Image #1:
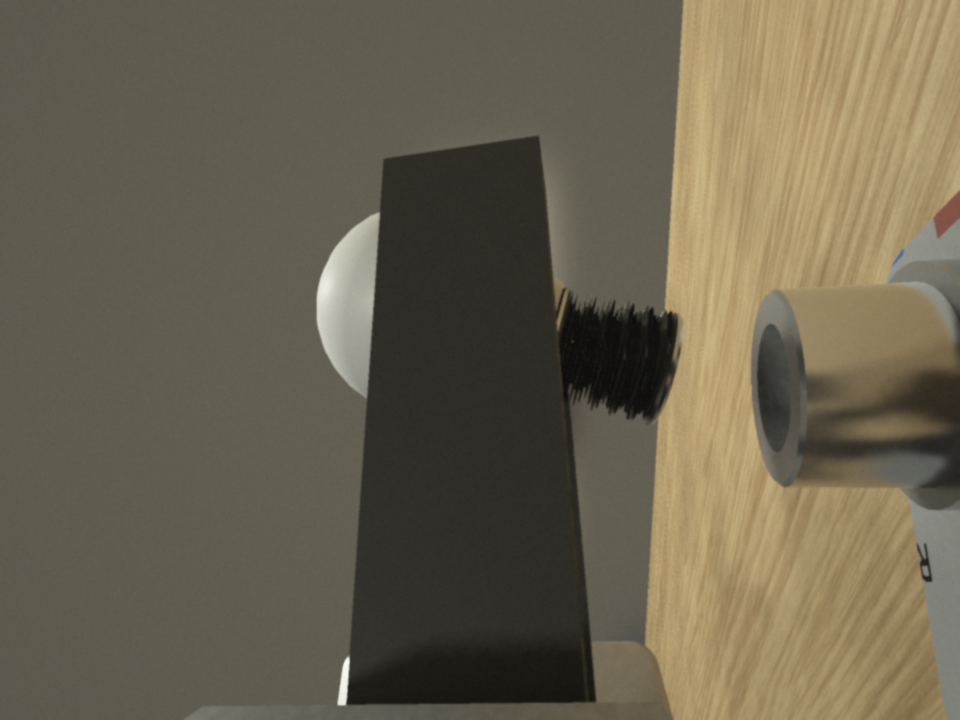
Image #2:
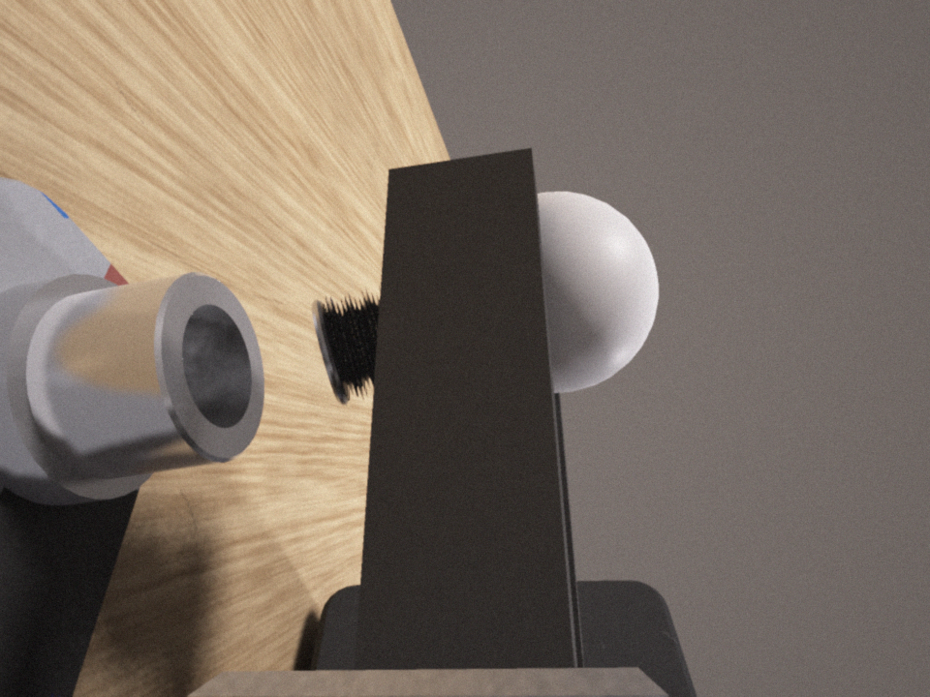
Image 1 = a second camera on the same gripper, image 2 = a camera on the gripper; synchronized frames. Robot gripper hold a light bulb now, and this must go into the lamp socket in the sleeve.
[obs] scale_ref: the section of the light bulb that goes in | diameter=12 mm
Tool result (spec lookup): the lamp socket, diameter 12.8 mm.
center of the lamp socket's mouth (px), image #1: (772, 387)
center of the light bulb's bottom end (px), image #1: (666, 369)
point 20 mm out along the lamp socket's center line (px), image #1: (570, 392)
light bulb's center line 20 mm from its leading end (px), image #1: (474, 322)
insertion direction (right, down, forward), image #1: [0.98, -0.03, -0.20]
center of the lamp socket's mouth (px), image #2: (220, 365)
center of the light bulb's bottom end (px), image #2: (326, 353)
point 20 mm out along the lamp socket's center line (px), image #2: (408, 334)
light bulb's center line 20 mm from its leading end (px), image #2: (506, 306)
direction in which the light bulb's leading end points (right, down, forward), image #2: [-0.96, 0.26, -0.14]
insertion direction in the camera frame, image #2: [-0.98, 0.16, 0.13]
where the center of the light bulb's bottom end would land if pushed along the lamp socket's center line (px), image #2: (235, 368)
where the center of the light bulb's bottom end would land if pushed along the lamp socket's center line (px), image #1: (776, 366)
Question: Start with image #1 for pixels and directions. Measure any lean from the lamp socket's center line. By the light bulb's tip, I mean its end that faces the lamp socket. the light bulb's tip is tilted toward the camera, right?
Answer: no
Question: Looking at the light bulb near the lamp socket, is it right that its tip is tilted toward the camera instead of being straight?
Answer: No
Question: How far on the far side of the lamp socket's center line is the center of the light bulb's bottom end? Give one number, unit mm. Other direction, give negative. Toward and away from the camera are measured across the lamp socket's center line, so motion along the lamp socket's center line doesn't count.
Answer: -2.1
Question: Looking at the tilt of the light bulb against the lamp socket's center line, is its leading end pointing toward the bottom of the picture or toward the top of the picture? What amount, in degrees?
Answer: 16° down
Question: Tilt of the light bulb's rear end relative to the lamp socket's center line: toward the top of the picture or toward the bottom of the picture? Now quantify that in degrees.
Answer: 16° up
